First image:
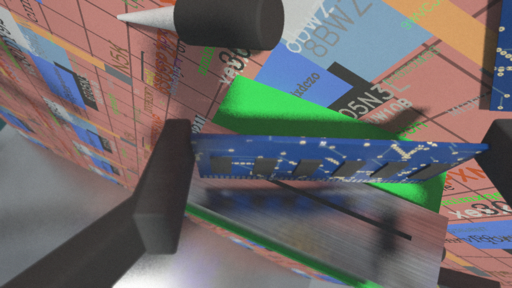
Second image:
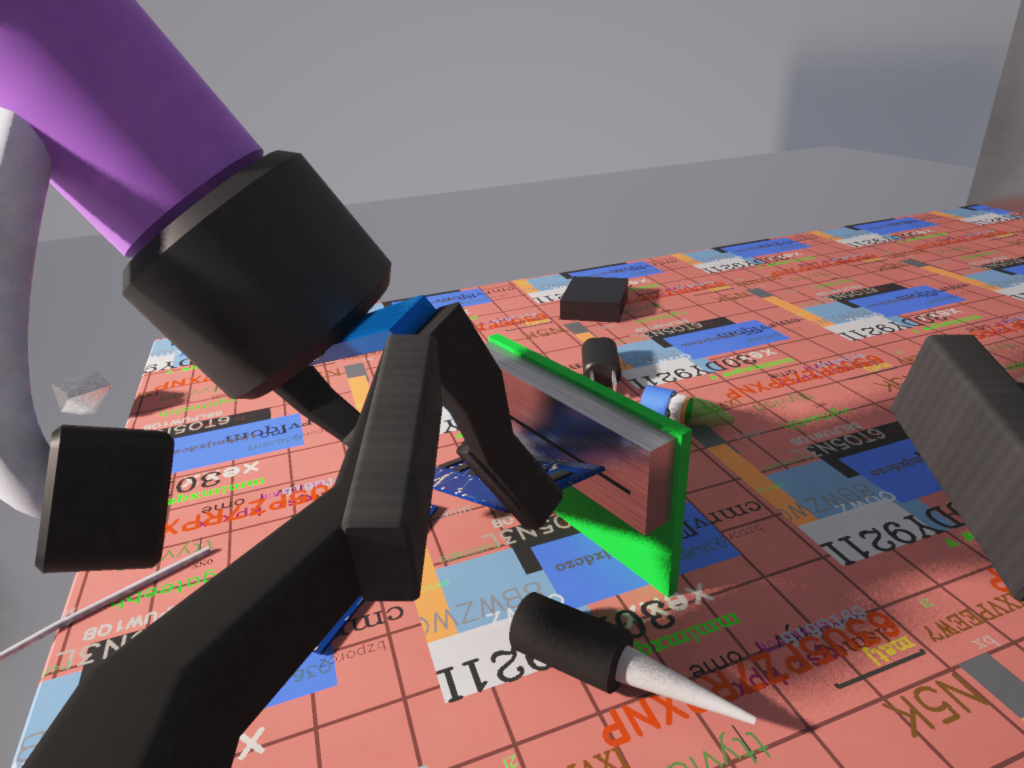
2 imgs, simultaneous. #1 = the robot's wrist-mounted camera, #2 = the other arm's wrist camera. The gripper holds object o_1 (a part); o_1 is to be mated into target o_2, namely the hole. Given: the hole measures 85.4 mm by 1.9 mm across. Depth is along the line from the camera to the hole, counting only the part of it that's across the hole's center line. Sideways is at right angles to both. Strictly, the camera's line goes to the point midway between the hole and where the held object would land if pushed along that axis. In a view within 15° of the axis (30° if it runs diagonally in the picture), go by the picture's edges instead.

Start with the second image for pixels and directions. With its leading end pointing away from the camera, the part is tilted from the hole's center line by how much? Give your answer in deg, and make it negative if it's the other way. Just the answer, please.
-2

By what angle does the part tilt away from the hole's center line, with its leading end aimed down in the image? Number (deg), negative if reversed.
3

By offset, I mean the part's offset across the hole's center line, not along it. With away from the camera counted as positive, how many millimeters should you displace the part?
-3 mm

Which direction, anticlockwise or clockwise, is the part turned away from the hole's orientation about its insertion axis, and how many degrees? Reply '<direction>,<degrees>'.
anticlockwise,23

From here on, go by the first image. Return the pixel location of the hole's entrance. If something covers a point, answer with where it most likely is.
x=305, y=194

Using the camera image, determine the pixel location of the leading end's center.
x=312, y=179

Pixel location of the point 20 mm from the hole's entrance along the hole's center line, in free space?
x=315, y=177

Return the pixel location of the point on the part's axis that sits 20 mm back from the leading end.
x=327, y=162

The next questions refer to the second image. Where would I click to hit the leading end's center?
x=537, y=457

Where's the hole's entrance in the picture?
x=549, y=441

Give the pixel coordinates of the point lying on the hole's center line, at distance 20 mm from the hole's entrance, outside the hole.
x=508, y=461

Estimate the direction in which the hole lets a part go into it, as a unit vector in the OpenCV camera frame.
[0.80, -0.32, 0.51]

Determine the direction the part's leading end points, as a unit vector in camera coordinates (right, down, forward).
[0.83, -0.27, 0.48]

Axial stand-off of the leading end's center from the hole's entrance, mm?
6 mm

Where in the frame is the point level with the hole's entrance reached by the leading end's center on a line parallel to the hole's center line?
x=549, y=451

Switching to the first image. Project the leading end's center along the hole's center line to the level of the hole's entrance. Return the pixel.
x=309, y=183
